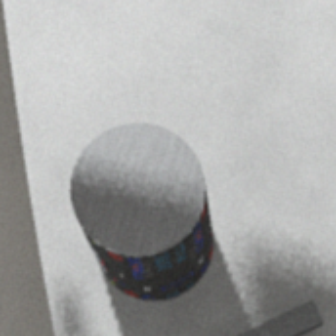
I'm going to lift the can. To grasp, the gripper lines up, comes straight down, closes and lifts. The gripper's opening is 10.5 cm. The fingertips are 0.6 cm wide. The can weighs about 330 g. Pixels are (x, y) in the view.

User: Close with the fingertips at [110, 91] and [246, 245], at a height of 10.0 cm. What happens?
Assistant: It slips out as the fingers close.
